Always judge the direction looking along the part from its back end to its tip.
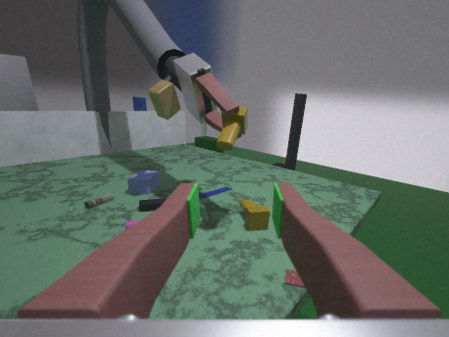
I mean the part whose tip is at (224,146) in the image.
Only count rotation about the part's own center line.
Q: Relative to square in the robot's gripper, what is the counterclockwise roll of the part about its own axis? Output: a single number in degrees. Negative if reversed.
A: 3
